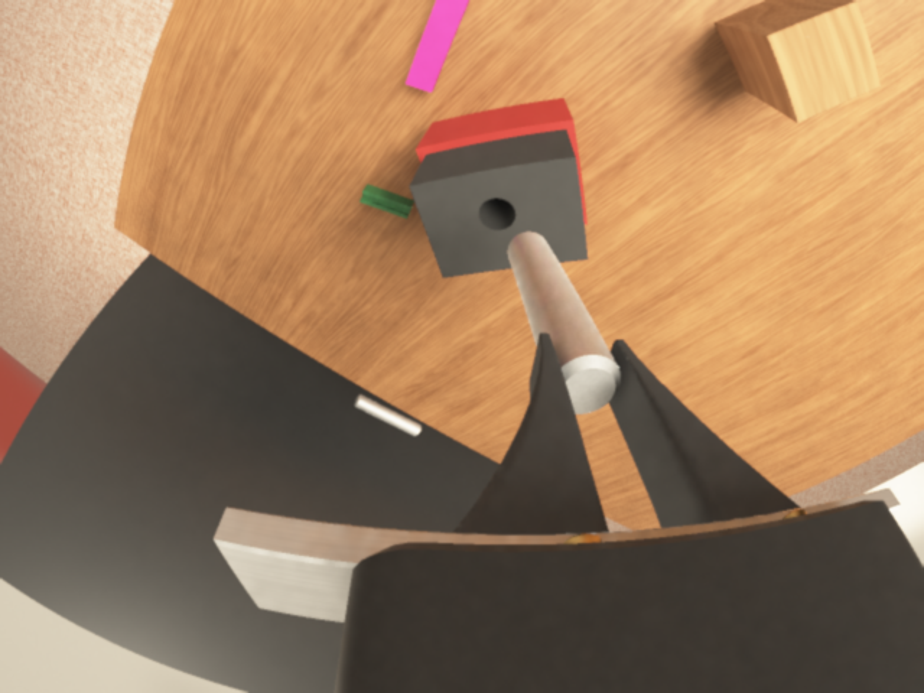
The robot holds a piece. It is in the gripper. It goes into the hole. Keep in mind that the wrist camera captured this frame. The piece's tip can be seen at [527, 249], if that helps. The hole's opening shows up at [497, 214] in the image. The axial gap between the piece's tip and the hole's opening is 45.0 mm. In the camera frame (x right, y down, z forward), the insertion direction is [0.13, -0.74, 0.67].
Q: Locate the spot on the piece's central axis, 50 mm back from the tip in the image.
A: [552, 304]

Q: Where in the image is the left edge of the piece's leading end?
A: [512, 249]

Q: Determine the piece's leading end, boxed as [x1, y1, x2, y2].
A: [512, 235, 542, 264]

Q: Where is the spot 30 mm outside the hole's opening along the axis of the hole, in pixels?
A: [494, 246]

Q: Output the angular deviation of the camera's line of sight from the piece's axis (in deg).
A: 21°

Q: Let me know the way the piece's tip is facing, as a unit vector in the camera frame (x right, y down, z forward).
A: [0.00, -0.55, 0.83]

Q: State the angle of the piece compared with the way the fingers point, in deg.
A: 0°

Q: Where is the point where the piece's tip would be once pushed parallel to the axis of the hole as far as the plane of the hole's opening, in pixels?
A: [526, 200]

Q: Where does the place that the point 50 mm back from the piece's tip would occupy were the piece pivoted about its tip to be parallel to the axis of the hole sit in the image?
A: [527, 335]

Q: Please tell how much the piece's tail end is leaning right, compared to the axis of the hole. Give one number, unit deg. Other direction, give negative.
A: +8

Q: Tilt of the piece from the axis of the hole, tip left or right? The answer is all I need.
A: Left

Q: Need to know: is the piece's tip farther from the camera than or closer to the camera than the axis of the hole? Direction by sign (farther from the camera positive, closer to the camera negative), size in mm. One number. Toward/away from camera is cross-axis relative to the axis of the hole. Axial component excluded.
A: -9

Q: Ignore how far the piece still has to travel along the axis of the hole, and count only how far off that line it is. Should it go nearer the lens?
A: No

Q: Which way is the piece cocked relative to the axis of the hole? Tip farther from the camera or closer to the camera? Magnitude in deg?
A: Farther, 14°

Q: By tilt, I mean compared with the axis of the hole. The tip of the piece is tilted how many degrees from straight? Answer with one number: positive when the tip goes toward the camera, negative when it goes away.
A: -14°
